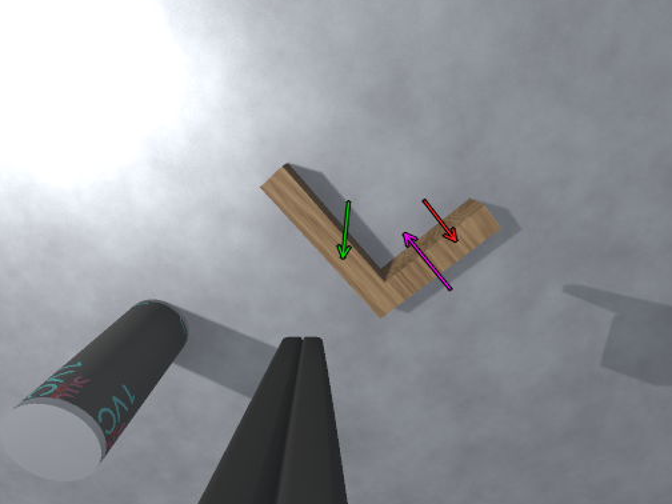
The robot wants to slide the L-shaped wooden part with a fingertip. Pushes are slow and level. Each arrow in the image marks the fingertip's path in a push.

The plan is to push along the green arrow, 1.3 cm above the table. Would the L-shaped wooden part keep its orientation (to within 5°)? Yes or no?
No
